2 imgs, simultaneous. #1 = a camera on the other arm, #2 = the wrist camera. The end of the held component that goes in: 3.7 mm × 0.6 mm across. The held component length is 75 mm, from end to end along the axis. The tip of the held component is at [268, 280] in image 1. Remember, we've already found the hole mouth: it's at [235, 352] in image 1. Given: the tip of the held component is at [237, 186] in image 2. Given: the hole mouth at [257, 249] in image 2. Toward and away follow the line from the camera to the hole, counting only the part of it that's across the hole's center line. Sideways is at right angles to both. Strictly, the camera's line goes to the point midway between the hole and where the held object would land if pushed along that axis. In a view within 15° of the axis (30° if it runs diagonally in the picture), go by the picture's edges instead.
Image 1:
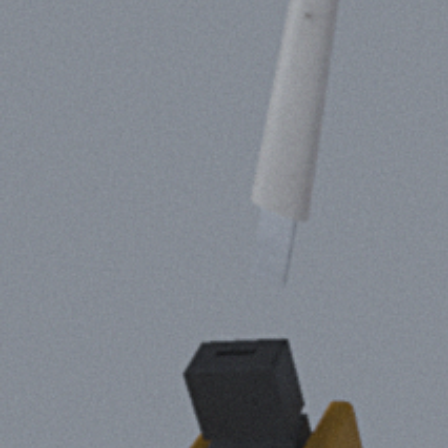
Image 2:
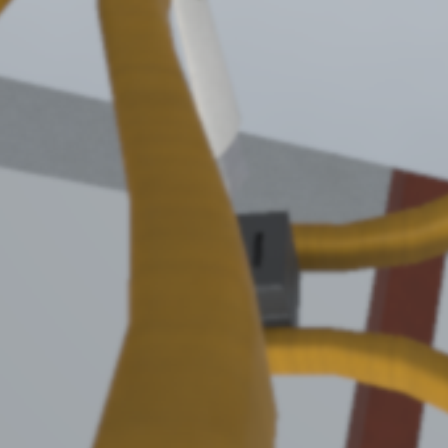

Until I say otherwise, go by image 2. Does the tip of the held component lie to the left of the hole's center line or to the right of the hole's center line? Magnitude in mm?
left, 0.4 mm
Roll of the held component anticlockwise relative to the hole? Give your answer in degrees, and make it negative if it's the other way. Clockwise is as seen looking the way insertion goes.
-20
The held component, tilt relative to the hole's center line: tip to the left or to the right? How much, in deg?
0°
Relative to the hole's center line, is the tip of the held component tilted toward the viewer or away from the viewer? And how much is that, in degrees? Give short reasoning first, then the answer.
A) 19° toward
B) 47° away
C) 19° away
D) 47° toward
If it were straight, the held component would be seen about 24° from end-on
It's seen about 43° from end-on
Its tail end leans 43 - 24 = 19° away from the viewer, so its tip points toward the viewer
Answer: A
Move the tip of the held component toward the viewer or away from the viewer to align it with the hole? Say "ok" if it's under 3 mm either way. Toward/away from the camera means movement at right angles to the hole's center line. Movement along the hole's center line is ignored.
toward
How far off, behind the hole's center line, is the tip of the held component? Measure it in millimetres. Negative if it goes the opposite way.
4.8
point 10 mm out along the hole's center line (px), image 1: [211, 268]
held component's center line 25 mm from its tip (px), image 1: [307, 45]
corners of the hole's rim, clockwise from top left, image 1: [217, 351], [256, 349], [254, 354], [214, 356]
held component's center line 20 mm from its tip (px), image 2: [204, 55]
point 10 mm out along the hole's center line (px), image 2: [249, 216]
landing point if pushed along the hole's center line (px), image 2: [244, 212]
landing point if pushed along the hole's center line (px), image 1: [284, 342]
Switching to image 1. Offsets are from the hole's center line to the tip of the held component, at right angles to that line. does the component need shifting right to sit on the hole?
no
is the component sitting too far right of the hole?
yes
